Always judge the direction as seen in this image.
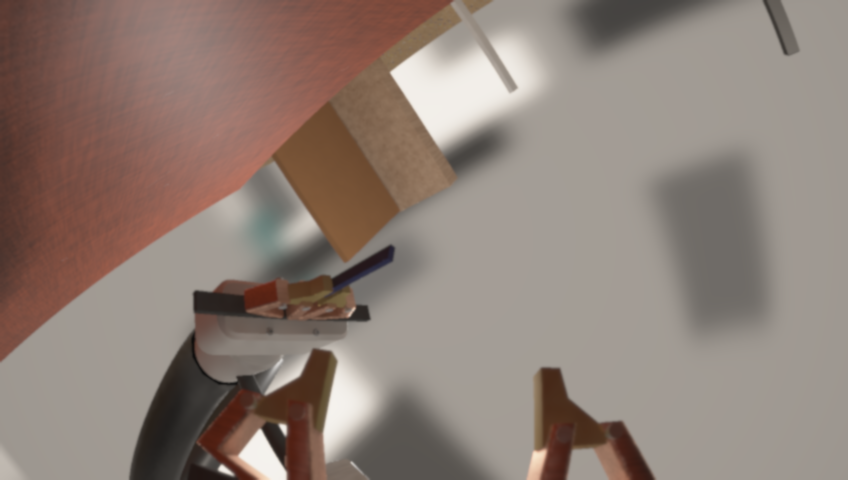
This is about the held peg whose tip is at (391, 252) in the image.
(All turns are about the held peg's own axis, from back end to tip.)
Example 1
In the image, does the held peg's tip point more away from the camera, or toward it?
Toward
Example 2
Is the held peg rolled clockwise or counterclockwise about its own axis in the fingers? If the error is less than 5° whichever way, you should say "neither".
Clockwise
